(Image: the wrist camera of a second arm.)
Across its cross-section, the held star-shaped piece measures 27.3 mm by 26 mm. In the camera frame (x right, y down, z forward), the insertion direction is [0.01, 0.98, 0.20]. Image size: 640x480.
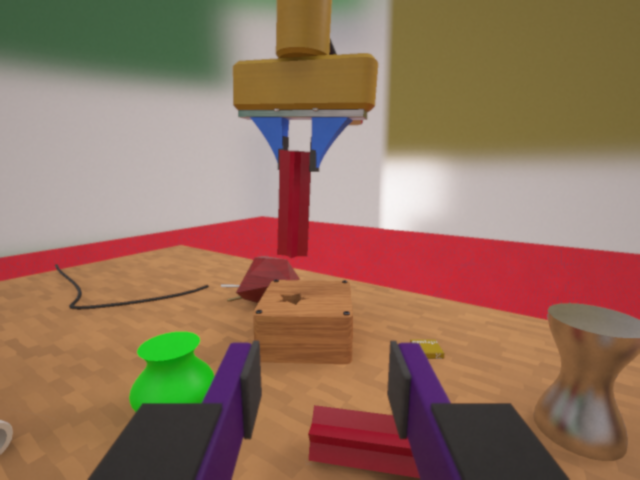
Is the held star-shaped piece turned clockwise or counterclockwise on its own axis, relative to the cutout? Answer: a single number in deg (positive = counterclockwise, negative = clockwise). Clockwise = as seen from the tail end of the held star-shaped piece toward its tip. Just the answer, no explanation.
-17

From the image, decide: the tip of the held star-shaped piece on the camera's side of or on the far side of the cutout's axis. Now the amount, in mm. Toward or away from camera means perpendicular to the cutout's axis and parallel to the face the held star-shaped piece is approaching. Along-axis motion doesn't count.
Hard to tell from this view: probably between 7.0 mm to the camera's side and 4.0 mm to the far side. A closer look or another angle would help.

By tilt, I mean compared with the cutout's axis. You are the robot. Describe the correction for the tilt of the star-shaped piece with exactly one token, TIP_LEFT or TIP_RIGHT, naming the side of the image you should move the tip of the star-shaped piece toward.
TIP_RIGHT

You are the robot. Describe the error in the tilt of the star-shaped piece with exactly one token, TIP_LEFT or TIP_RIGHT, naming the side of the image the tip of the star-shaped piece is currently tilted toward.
TIP_LEFT
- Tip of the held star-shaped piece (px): (292, 254)
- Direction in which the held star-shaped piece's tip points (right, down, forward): [-0.05, 0.98, 0.21]
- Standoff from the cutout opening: 42.3 mm
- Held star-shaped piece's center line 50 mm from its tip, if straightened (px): (291, 199)
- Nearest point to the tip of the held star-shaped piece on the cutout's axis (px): (291, 254)
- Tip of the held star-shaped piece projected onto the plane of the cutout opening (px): (293, 298)
